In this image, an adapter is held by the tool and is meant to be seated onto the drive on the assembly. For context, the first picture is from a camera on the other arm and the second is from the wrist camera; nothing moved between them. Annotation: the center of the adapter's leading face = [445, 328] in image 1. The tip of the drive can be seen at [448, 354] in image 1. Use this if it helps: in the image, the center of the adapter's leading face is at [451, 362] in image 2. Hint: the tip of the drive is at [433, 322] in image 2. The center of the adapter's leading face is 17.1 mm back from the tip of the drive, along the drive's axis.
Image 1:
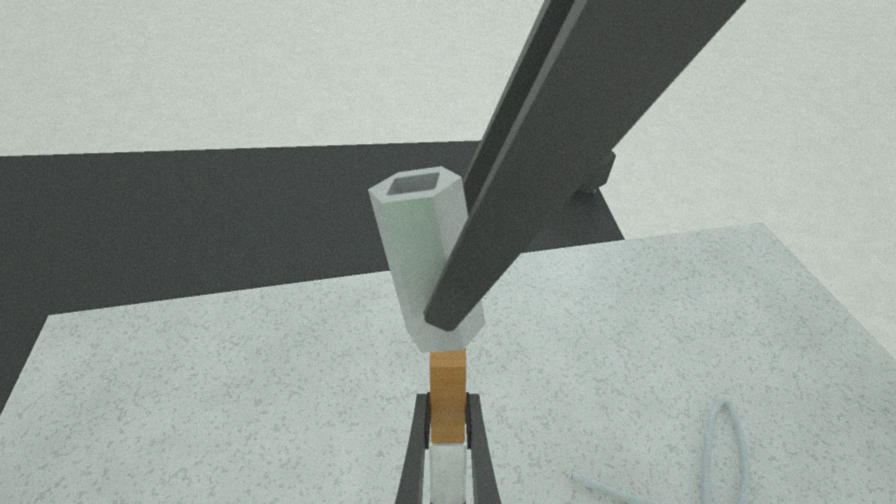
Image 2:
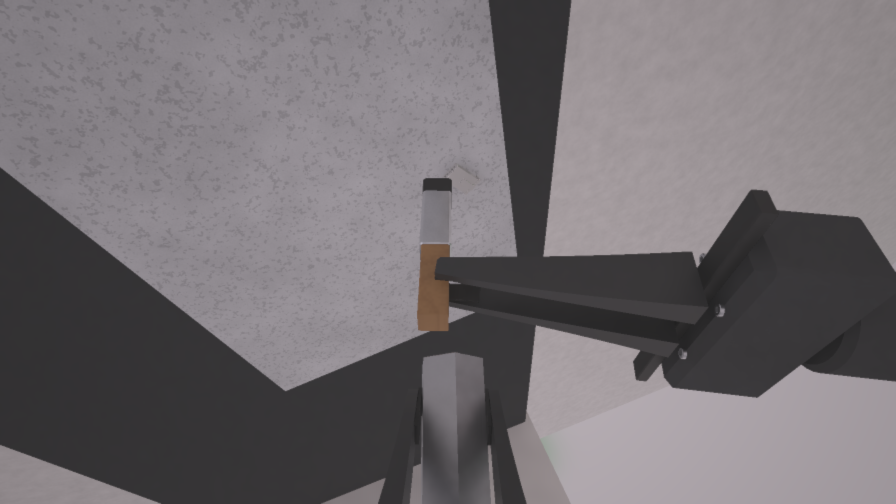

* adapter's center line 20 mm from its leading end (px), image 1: [434, 275]
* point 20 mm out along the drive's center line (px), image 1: [448, 306]
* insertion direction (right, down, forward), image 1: [0.00, 0.89, 0.46]
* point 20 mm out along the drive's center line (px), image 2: [431, 368]
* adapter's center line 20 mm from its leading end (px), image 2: [452, 416]
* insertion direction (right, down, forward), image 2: [0.01, -0.76, 0.65]
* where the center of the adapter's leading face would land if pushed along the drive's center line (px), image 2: [451, 323]
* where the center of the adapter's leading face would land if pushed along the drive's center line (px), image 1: [445, 369]
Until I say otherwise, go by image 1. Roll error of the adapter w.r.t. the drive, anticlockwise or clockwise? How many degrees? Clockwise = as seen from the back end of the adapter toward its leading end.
4.8° clockwise
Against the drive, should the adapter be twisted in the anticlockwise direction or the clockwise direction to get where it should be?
anticlockwise
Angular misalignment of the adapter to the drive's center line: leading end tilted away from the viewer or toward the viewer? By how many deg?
1.5° away
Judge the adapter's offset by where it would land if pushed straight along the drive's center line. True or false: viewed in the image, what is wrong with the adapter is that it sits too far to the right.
False
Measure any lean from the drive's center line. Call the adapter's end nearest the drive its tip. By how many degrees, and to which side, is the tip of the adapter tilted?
9.8° to the right
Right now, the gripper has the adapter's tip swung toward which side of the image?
Right
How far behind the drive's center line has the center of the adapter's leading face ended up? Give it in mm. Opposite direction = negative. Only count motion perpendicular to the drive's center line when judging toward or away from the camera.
-7.7
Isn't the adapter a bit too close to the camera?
Yes
